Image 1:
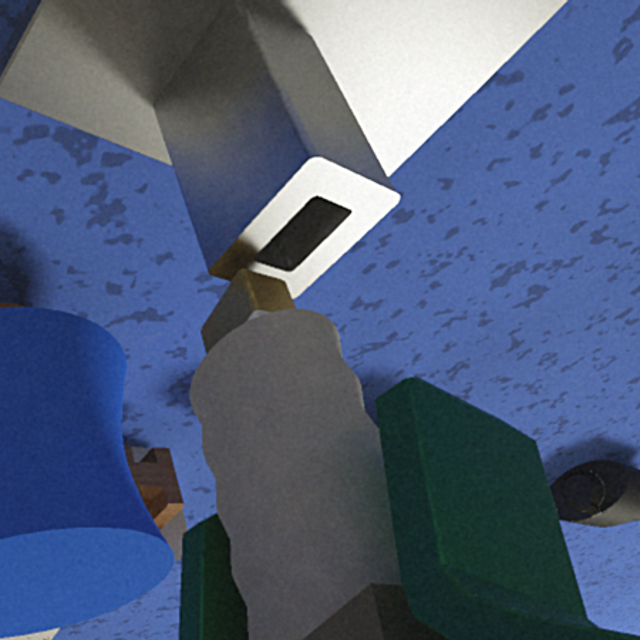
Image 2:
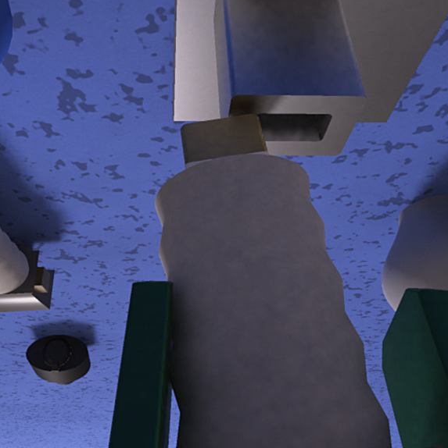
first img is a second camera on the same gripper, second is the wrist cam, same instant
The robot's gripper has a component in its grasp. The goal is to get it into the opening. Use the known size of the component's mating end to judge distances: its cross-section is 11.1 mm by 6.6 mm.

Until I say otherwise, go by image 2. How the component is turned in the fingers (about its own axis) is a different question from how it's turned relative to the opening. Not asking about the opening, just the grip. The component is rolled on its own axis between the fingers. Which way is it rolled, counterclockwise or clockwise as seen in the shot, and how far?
Counterclockwise, 5.8°
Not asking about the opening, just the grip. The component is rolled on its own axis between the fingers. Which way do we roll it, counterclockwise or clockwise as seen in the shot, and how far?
Clockwise, 5.8°
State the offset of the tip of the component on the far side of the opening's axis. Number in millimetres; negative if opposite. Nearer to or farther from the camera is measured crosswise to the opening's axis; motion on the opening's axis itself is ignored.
-3.6
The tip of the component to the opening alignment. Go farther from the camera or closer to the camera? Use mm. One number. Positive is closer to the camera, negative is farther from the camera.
-3.6
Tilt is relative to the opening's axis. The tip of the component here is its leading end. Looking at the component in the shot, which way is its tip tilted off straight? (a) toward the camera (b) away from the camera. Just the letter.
b
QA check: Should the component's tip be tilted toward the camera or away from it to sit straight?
The tip should be tilted 6.2° toward the camera.
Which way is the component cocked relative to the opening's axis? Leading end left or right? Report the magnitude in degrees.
Left, 6.1 deg
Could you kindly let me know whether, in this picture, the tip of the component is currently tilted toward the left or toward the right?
The tip is tilted toward the left.
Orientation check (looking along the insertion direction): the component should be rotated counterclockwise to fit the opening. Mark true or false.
False
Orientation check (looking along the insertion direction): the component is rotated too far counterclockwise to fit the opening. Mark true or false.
True
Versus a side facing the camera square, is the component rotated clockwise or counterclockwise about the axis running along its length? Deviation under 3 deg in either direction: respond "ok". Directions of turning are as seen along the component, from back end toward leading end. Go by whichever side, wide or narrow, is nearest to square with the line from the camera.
Clockwise
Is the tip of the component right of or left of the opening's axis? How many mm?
Left, 10.3 mm
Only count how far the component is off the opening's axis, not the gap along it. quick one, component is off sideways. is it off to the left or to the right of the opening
to the left
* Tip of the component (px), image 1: (241, 305)
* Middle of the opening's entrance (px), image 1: (302, 235)
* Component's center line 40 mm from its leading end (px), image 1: (342, 610)
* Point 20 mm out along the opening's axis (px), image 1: (363, 376)
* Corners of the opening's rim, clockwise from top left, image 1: (314, 193), (355, 210), (291, 273), (250, 260)
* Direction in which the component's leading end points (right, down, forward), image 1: [-0.18, -0.75, 0.64]
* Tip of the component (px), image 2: (220, 134)
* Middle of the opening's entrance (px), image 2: (290, 127)
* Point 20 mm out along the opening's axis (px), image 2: (309, 251)
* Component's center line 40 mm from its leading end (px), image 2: (280, 434)
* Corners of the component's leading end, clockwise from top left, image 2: (181, 124), (256, 113), (256, 143), (186, 153)
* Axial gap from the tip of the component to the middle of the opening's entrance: 2.3 mm
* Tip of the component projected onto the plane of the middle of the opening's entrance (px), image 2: (219, 121)
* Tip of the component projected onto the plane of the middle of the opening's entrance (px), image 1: (236, 291)
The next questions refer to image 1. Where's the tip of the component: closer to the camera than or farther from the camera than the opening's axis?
Farther
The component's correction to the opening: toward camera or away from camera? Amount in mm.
Toward camera, 5.2 mm.
